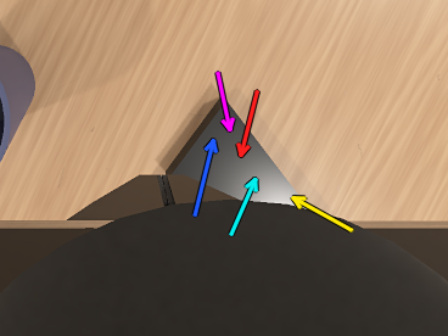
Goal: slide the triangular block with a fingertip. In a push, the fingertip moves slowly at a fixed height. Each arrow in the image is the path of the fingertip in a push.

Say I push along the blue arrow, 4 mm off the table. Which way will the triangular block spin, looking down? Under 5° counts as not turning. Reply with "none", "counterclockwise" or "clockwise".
clockwise

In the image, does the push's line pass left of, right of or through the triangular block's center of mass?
Left of it

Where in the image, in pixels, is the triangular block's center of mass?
(238, 168)

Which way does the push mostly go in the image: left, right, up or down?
up
